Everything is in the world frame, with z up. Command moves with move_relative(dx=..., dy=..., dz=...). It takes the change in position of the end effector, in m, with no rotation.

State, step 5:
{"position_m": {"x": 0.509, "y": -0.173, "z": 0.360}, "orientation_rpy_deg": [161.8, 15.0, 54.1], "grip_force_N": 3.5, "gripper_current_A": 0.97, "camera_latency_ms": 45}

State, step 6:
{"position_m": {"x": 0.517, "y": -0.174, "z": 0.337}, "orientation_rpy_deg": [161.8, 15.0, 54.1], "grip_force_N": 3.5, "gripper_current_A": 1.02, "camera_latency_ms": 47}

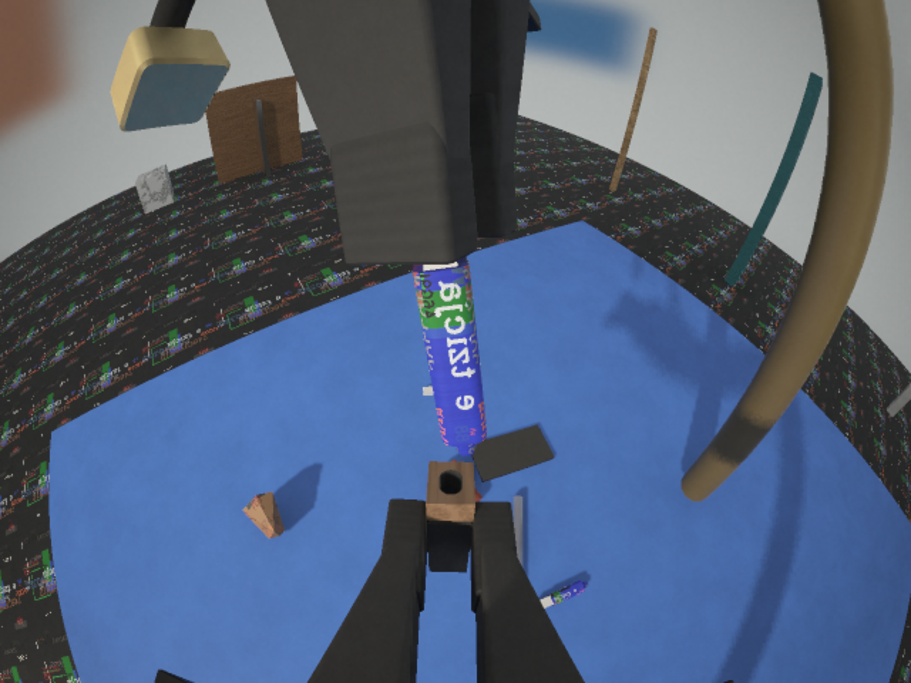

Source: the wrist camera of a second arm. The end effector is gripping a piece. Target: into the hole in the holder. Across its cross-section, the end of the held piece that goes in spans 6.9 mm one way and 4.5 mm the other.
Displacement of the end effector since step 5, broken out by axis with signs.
{"x": 0.008, "y": -0.001, "z": -0.023}
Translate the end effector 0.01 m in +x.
move_relative(dx=0.010, dy=0.000, dz=0.000)
